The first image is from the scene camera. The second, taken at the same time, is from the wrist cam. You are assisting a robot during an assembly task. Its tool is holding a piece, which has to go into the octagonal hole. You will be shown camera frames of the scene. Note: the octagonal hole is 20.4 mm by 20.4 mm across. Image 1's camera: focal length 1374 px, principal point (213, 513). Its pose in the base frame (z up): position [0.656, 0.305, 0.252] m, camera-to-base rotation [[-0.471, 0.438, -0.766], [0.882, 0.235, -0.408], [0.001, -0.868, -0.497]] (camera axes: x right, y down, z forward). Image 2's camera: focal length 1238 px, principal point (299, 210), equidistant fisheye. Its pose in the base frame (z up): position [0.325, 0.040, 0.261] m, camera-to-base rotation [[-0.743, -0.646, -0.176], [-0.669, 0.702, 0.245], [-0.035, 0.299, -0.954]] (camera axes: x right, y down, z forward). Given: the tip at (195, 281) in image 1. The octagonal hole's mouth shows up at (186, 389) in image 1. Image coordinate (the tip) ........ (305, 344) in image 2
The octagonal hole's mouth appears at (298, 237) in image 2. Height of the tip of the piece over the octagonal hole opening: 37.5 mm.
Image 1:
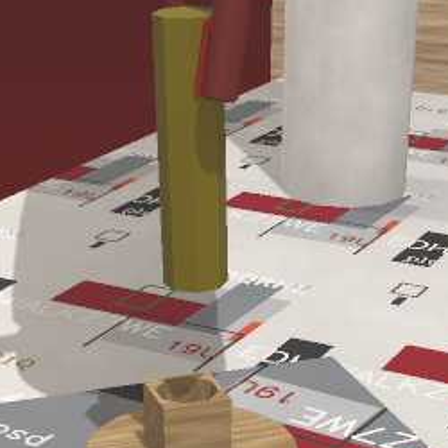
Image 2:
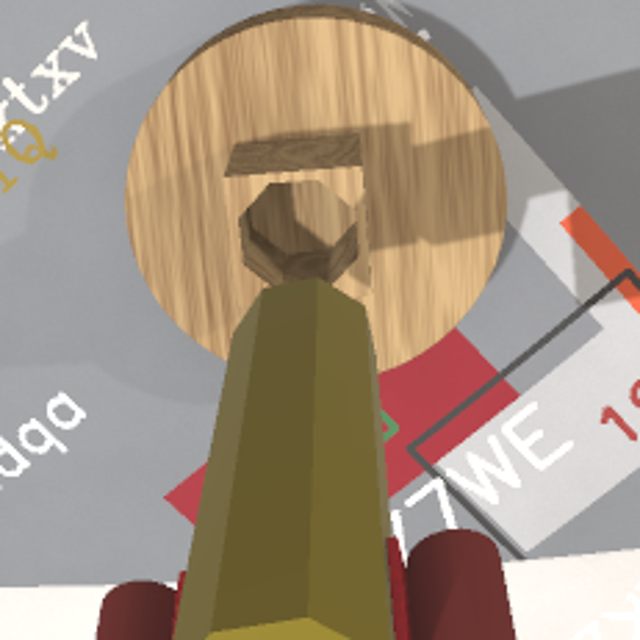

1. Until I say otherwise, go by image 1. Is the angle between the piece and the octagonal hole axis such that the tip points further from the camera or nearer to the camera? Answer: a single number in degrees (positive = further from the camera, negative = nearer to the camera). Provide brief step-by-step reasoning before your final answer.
Tip at (195, 281)
50 mm back along its center line: (191, 128)
If it were straight, that would be at (195, 128)
The difference has a component of 0.2 px further from the camera
At about 0.82 px/mm, that's 0.2 / 0.82 = 0.2 mm
Its tail end leans asin(0.2 / 50) = 0° that way
So: 0

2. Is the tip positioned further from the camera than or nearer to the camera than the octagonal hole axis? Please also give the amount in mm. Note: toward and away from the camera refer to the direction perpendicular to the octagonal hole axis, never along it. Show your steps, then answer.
Image 1: tip at (195, 281), octagonal hole at (186, 389)
Image 2: tip at (305, 344), octagonal hole at (298, 237)
Let g be the gap along the axis, d the offset away from image 1's camera, and s the offset to the right in image 1
s ≈ 3.3 mm
In image 1 it looks 35.4 mm out along the axis: 0.91 g + 0.42 d = 35.4
In image 2 it looks 2.6 mm across the axis (right is positive): 0.99 d - 0.12 s = 2.6
Solving: g = 37.5 mm, d = 3.0 mm
So: further, 3.0 mm

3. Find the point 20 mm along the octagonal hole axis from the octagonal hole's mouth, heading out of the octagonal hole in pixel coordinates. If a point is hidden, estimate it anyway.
(186, 335)

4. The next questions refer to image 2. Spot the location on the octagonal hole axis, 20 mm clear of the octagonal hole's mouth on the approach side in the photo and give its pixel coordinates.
(294, 277)

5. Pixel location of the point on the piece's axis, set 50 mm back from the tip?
(296, 517)

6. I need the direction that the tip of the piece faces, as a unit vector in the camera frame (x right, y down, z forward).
[0.02, -0.28, 0.96]

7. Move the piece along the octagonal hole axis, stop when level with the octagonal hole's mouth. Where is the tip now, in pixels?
(311, 258)

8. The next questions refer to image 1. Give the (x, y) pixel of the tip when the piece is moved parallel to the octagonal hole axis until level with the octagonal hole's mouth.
(196, 386)

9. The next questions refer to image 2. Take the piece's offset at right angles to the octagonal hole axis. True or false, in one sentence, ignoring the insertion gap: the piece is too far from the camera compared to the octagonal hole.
True, it is too far from the camera.

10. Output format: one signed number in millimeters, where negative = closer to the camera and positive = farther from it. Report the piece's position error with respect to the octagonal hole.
3.6
